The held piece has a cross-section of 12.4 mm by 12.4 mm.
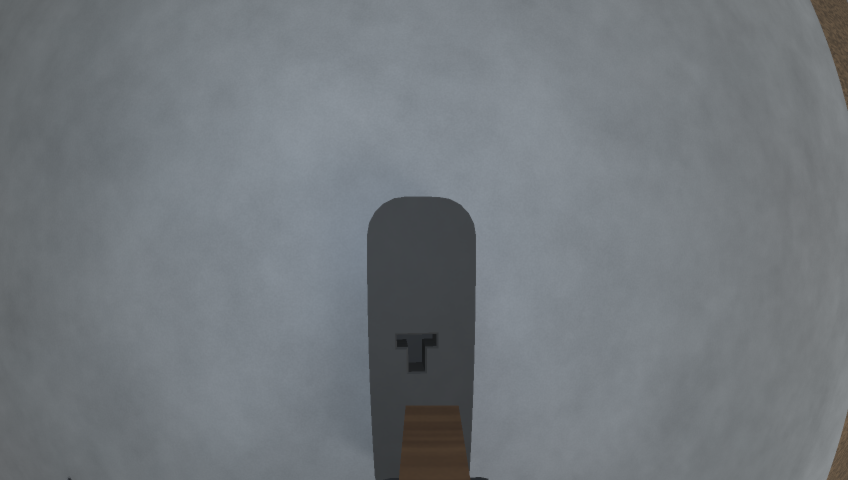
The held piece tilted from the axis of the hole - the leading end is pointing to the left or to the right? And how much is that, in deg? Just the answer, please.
Right, 8°

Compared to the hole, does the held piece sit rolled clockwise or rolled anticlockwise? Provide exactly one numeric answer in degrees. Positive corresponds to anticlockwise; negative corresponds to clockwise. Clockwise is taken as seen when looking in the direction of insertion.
0

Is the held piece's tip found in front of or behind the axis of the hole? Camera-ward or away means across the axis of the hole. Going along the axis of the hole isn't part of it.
Behind

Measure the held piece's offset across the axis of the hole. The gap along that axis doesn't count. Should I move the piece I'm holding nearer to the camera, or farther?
I should move it nearer.

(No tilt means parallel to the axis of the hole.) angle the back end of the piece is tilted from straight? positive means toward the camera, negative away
-4°

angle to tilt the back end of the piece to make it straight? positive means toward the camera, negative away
+4°
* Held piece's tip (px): (431,426)
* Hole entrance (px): (416,353)
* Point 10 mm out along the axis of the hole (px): (419,363)
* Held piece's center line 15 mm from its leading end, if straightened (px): (441,459)
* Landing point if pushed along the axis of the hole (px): (417,376)
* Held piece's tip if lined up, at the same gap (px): (430,398)
